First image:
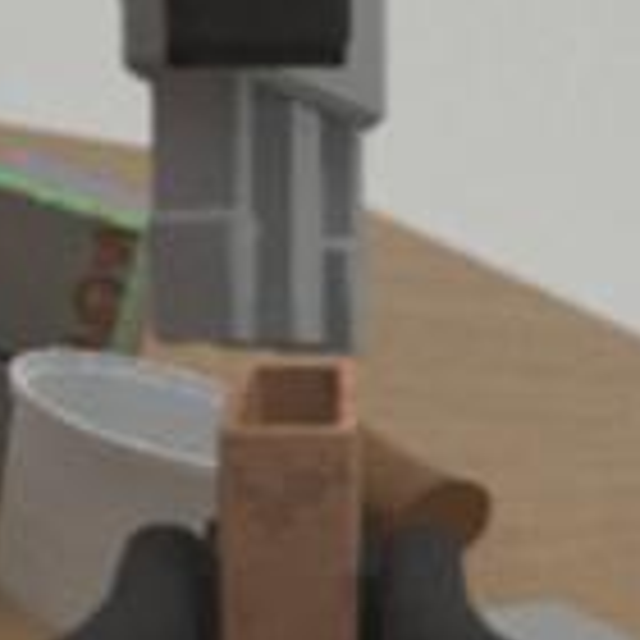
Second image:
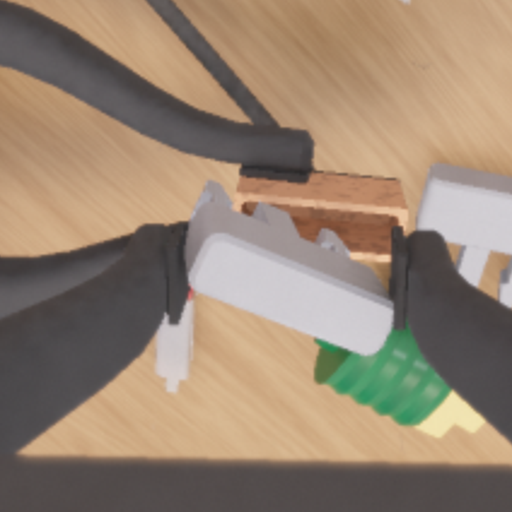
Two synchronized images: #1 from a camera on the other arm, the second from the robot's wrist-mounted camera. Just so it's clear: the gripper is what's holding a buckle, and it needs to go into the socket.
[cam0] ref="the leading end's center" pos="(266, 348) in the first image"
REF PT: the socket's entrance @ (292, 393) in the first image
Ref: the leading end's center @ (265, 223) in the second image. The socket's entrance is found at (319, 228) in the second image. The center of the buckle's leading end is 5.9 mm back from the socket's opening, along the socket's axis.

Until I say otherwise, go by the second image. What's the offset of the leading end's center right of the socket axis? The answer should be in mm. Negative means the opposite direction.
-11.1
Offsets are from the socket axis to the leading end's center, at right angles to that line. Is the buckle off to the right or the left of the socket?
It's off to the left.
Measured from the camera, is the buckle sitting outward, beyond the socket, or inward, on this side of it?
Inward
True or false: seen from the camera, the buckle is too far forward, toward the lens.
True
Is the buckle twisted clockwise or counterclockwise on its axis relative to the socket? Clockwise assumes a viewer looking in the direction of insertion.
Clockwise
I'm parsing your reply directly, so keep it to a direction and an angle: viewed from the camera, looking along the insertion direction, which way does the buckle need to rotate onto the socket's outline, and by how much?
counterclockwise 21.1°
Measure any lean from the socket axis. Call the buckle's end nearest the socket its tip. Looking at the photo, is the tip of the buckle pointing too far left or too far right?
It's pointing too far left.
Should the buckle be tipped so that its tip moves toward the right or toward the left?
Its tip should move toward the right.
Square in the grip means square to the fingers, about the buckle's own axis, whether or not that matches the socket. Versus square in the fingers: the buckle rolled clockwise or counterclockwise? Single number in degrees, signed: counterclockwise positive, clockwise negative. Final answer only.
-25.6
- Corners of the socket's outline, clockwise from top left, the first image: (253, 365), (341, 364), (340, 427), (234, 427)
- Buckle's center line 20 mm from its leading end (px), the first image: (264, 113)
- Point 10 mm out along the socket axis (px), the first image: (292, 285)
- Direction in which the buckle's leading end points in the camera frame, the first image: [0.00, 1.00, 0.08]
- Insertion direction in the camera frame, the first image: [0.00, 0.96, 0.26]
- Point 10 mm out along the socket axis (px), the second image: (318, 244)
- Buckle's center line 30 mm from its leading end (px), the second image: (288, 278)
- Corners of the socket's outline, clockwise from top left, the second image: (241, 200), (400, 215), (395, 256), (238, 241)
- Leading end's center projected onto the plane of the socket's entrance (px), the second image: (266, 214)
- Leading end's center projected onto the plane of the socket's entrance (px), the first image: (267, 415)
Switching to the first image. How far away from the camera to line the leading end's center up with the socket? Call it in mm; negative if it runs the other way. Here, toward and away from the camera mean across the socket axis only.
11.0
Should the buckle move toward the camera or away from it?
away
